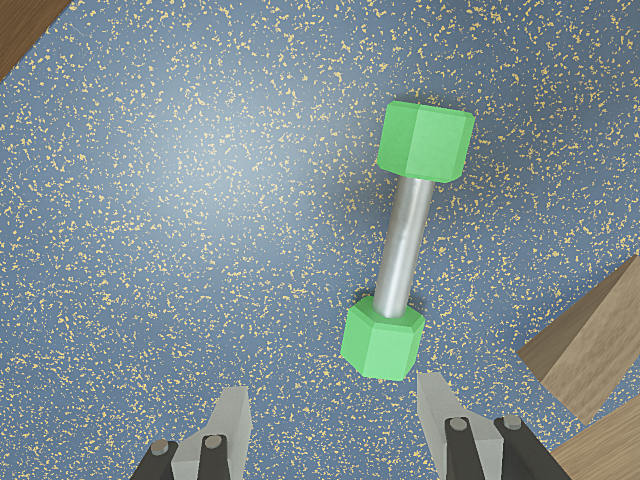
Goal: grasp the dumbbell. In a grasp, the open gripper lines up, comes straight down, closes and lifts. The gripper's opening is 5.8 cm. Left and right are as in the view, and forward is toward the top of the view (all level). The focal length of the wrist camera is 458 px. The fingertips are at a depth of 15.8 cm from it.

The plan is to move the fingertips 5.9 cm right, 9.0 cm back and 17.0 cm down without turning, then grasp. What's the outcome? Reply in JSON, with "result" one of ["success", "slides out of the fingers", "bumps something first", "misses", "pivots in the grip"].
{"result": "bumps something first"}

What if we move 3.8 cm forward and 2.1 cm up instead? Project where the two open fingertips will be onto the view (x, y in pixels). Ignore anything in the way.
(233, 339) and (443, 324)

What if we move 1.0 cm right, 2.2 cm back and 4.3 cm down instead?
(286, 383) and (414, 374)

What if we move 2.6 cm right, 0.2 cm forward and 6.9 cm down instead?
(321, 310) and (439, 302)

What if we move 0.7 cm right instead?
(269, 405) and (437, 393)

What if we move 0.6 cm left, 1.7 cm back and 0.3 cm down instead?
(236, 438) and (395, 427)

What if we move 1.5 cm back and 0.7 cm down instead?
(253, 428) and (410, 417)

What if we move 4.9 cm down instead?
(263, 334) and (392, 324)

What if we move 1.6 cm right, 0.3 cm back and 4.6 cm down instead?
(298, 343) and (428, 334)
